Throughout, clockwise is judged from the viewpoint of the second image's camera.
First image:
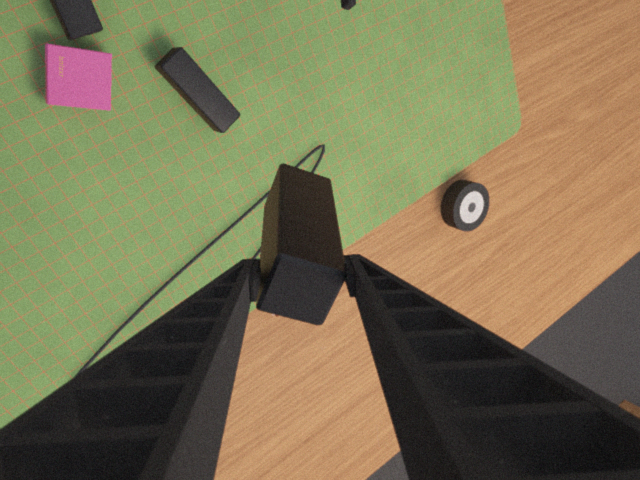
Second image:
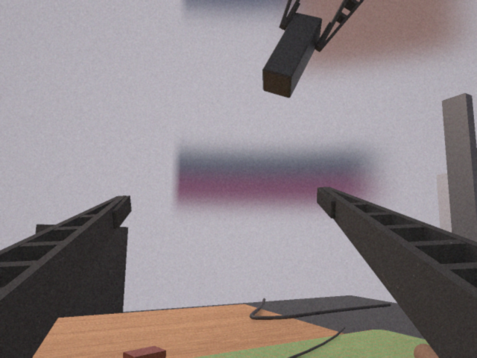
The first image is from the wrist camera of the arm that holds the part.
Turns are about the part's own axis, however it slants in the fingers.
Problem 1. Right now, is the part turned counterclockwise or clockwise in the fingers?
counterclockwise

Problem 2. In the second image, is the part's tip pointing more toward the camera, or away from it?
toward
